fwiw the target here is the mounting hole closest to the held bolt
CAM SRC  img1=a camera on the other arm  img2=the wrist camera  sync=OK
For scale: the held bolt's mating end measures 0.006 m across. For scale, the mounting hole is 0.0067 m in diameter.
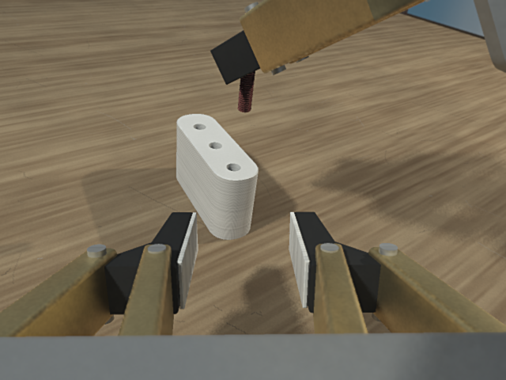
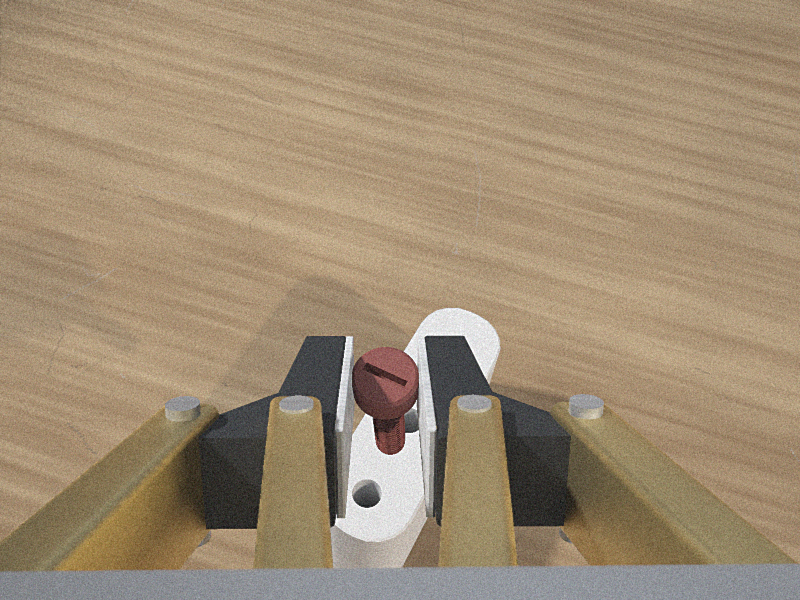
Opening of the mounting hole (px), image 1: (233, 167)
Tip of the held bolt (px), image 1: (244, 109)
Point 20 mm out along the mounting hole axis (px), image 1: (237, 128)
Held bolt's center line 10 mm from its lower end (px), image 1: (246, 88)
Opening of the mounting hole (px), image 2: (366, 493)
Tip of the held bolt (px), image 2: (390, 441)
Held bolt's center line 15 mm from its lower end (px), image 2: (387, 409)
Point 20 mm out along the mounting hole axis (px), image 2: (369, 457)
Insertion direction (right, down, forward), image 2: [-0.06, 0.58, 0.82]
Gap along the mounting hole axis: 27.7 mm
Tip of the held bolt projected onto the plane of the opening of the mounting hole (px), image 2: (384, 493)
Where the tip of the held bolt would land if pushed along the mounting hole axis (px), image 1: (238, 163)

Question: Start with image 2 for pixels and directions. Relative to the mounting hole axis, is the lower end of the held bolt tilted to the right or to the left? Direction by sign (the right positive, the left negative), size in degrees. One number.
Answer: 5

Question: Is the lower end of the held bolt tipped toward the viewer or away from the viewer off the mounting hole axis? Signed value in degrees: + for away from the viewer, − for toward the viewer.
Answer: 3

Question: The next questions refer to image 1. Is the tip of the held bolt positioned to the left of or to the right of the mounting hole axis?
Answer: Right

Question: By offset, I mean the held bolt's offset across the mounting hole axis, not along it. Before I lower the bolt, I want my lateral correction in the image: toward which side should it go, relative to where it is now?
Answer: The left.
